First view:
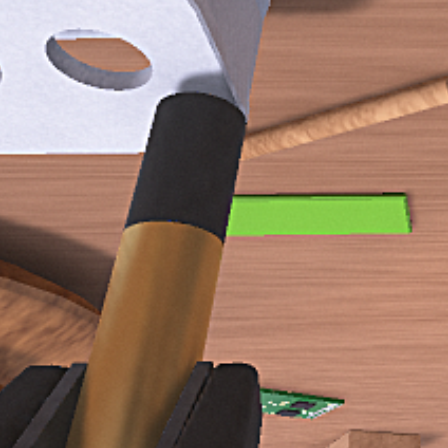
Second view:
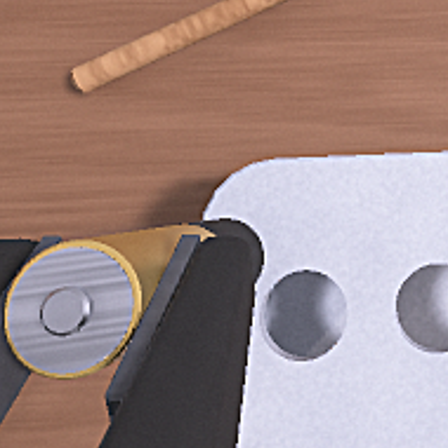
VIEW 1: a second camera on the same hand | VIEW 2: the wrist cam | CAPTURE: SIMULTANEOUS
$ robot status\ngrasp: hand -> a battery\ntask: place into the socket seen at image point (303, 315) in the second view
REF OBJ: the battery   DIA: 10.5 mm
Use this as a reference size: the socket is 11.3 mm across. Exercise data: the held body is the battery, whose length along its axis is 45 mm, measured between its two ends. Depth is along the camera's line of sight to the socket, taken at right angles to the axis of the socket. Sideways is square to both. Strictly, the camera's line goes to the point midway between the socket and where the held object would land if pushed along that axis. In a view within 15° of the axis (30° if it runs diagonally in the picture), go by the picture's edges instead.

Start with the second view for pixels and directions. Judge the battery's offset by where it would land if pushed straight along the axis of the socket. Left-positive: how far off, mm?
10 mm

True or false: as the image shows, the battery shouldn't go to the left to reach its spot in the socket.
True

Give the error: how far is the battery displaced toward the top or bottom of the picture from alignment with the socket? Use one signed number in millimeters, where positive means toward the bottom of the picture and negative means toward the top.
-7 mm

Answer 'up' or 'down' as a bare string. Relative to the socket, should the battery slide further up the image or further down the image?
down
